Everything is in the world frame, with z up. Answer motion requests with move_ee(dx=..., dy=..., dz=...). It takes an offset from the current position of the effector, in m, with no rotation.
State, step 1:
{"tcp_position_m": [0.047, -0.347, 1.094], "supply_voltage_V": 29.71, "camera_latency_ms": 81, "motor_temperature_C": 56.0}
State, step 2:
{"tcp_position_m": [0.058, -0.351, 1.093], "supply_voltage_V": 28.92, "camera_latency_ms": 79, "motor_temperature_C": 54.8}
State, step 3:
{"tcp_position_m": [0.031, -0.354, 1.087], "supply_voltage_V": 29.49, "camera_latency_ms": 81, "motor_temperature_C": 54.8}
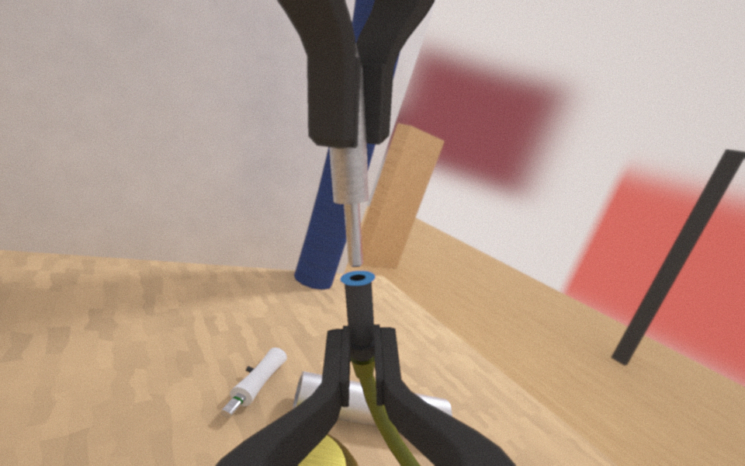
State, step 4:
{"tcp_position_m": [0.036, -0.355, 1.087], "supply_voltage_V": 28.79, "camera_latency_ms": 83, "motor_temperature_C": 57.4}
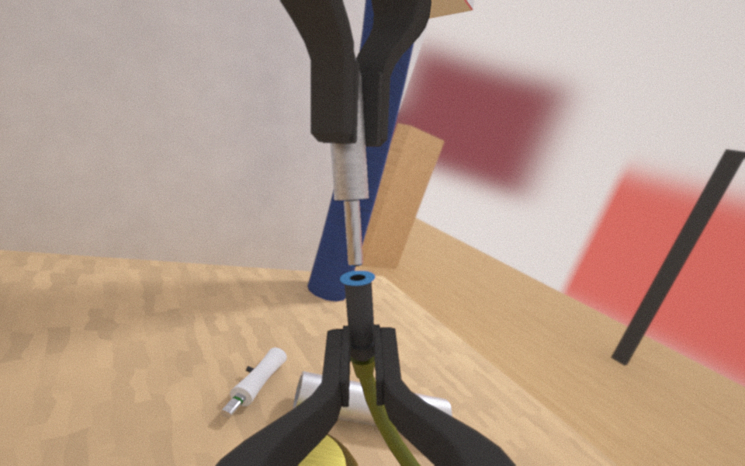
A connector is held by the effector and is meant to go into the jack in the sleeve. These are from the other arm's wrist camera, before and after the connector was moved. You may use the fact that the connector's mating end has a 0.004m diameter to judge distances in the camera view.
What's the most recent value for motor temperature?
57.4 C

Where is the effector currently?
[0.036, -0.355, 1.087]
